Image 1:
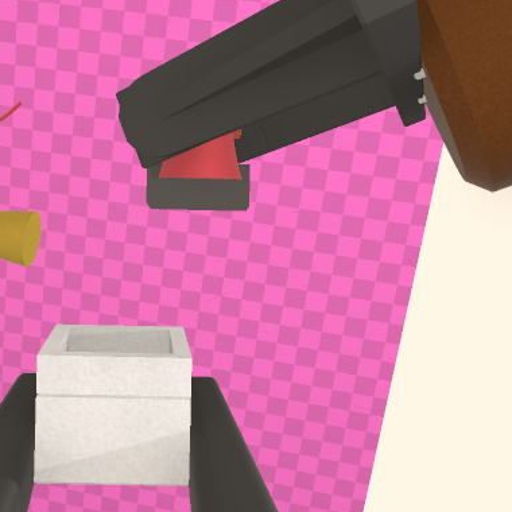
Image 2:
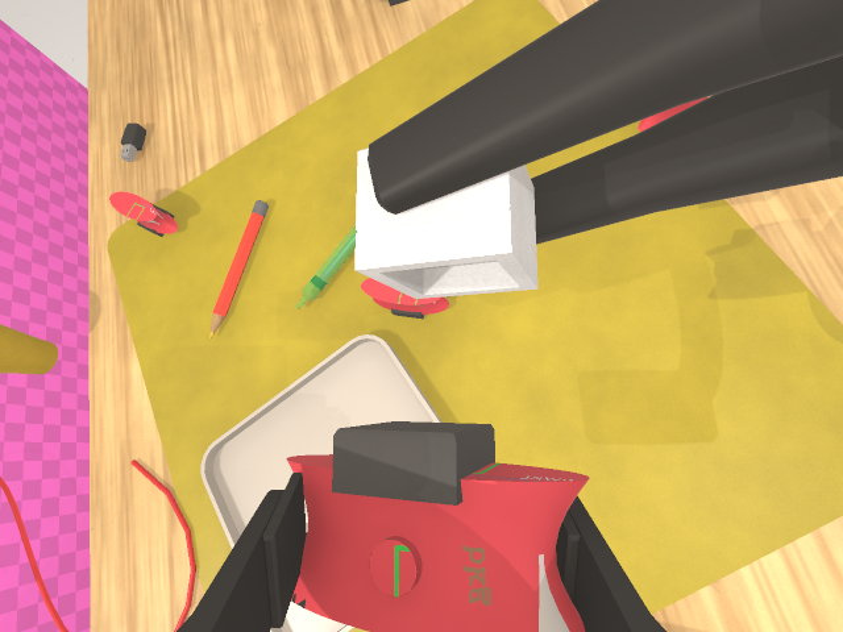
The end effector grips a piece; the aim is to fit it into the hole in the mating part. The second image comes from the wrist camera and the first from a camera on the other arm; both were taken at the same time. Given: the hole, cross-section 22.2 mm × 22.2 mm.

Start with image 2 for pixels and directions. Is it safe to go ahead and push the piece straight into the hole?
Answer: Not yet. Shift the piece 6.4 mm right and 13.9 mm away from the camera. Then guide it straight in.
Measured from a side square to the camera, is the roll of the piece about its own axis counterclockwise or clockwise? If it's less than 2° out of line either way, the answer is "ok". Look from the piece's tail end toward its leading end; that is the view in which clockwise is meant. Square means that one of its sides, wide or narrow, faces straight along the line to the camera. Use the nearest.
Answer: Counterclockwise
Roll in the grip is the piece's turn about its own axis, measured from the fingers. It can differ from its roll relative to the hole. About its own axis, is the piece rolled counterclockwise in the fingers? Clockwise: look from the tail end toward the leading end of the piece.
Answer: Yes
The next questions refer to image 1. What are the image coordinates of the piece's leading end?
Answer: [194, 208]
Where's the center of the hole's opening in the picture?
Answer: [117, 339]
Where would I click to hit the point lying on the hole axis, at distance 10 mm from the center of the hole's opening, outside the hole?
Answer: [118, 291]
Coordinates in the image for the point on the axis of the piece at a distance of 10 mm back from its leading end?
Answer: [195, 160]
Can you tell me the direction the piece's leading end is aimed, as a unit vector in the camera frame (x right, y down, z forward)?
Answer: [-0.03, 1.00, 0.00]
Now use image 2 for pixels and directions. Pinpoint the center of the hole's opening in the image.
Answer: [454, 280]
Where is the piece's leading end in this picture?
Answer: [419, 426]
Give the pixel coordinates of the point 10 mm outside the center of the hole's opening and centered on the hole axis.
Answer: [454, 330]
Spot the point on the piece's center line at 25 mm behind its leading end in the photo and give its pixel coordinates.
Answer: [419, 594]
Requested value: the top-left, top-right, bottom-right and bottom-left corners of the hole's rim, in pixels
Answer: [379, 272], [496, 260], [520, 287], [423, 295]
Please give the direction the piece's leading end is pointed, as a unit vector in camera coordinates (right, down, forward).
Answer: [0.00, -0.99, 0.16]
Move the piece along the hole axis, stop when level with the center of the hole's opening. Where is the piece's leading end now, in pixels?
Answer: [419, 261]
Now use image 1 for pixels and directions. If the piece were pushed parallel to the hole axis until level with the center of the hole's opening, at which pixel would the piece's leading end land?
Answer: [191, 339]
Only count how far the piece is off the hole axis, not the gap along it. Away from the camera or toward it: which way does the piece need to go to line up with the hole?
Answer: toward
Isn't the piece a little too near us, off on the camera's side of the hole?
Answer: No
